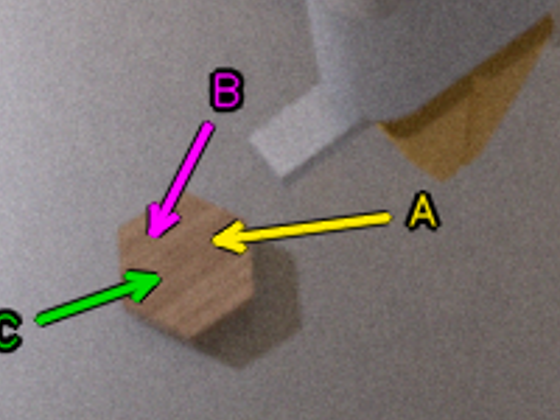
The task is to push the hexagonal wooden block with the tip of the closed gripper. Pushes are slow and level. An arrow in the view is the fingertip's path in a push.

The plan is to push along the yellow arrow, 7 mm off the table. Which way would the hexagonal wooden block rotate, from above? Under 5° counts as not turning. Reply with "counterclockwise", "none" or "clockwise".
counterclockwise

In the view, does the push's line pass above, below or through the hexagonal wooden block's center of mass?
Above it

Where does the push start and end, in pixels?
From (386, 217) to (218, 240)
